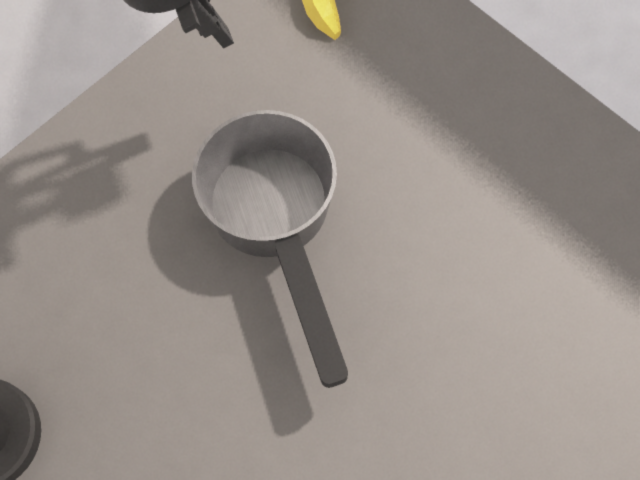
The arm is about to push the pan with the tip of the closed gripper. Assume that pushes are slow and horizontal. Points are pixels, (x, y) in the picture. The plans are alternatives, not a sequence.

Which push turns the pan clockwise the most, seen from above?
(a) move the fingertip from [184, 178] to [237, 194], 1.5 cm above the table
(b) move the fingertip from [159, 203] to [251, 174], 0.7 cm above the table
(b)
